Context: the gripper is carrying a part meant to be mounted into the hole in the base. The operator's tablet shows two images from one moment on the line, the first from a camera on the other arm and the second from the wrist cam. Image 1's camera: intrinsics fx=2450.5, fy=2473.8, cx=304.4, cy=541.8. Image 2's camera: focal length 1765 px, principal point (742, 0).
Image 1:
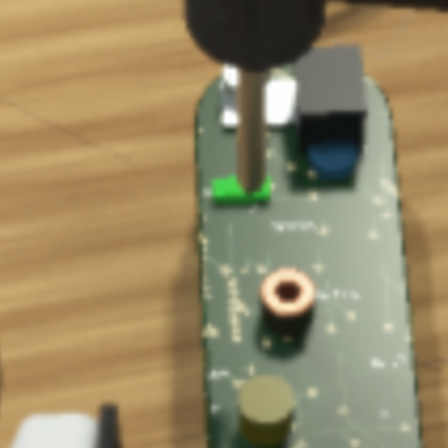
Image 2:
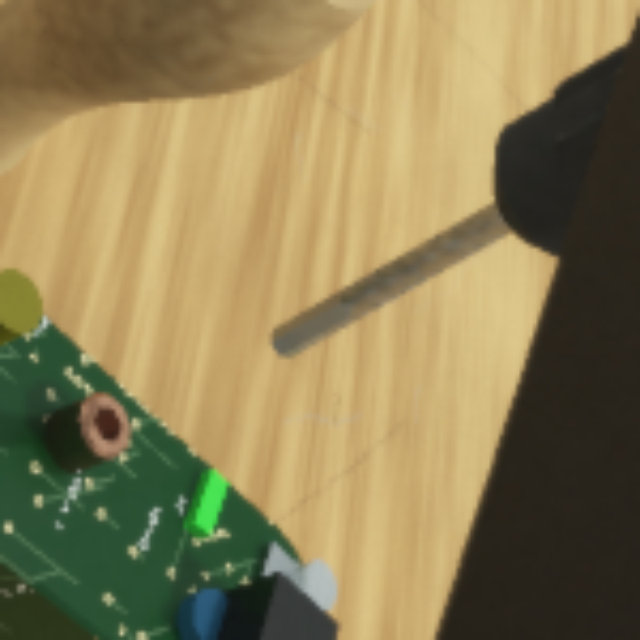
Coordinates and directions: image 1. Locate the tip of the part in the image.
(251, 182)

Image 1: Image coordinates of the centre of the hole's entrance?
(288, 290)

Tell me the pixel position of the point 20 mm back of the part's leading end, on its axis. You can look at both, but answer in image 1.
(253, 88)

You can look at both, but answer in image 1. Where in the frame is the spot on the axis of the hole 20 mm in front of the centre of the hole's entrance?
(291, 191)

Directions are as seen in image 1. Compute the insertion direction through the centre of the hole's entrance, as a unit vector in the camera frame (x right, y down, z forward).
[-0.02, 0.47, 0.88]

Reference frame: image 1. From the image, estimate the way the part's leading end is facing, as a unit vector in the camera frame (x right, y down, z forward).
[-0.03, 0.37, 0.93]

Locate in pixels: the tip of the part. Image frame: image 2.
(280, 344)

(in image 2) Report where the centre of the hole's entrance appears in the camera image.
(108, 424)

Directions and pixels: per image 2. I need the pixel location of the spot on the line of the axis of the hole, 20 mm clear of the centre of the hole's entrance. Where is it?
(265, 357)

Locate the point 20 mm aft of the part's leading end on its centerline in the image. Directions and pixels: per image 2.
(430, 258)

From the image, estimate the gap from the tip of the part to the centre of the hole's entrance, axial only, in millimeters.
18.6

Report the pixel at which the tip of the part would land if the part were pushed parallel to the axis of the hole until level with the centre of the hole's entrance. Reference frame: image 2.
(138, 405)

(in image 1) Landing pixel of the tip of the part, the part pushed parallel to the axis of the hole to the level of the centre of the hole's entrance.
(250, 275)

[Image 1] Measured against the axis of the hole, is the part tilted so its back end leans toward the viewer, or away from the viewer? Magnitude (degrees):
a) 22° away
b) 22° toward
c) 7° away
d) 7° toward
d

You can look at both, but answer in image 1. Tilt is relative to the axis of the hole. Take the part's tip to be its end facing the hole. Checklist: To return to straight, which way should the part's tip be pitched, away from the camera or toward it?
The tip should be pitched 7° toward the camera.

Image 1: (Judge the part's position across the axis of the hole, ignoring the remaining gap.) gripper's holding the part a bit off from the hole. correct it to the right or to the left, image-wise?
to the right

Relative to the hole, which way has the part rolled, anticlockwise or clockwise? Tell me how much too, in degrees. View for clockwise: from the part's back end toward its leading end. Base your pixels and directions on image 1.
Unclear from this view: somewhere between 1° clockwise and 35° anticlockwise. A closer look or another angle would help.

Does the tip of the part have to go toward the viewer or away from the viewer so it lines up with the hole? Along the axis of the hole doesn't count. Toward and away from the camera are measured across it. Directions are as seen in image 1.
toward

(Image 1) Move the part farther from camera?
No

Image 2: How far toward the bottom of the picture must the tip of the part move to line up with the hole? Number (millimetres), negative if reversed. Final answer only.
0.6

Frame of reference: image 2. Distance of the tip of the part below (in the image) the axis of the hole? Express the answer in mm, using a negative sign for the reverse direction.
-0.6
